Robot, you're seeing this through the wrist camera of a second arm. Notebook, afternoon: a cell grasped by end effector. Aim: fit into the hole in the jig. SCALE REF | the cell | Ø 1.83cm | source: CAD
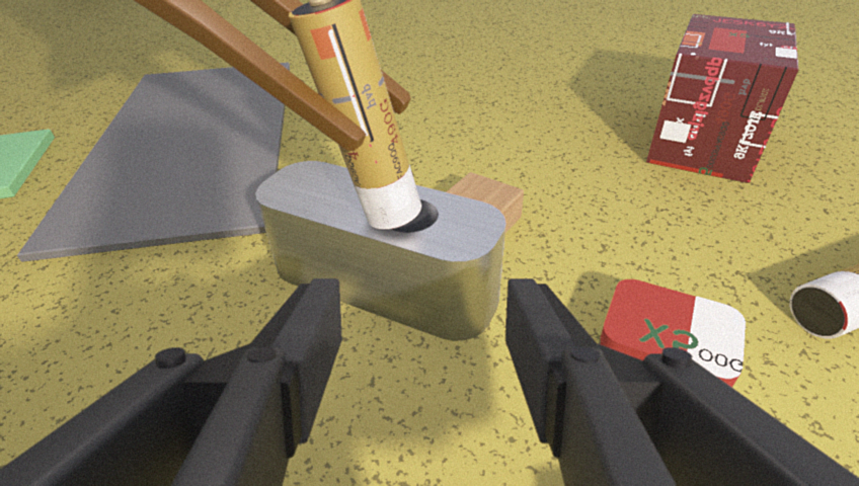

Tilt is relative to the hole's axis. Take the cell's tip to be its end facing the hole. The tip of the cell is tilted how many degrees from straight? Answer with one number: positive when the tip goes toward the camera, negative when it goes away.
+3°
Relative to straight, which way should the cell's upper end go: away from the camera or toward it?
Its upper end should go toward the camera.
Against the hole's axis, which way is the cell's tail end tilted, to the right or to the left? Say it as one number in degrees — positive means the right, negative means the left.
-12
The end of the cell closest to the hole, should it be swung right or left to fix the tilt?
It should be swung left.
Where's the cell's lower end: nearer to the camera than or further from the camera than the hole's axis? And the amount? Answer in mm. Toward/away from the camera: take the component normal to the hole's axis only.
nearer, 0.7 mm
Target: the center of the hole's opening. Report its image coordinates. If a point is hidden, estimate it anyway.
[409, 214]
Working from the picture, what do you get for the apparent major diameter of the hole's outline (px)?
58 px
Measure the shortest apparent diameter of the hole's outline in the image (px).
34 px
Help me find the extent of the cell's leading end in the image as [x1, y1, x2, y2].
[367, 196, 421, 229]
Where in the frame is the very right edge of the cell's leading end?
[421, 205]
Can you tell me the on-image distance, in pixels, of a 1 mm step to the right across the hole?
3.0
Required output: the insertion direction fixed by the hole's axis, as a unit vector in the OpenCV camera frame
[0.03, 0.77, 0.63]
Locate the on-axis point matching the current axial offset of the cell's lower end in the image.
[409, 210]
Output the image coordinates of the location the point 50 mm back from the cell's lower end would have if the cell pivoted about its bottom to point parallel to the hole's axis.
[381, 58]
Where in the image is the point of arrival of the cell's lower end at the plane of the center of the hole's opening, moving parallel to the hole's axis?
[394, 217]
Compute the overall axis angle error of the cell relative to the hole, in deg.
12 deg
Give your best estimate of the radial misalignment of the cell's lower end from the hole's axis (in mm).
4.9 mm
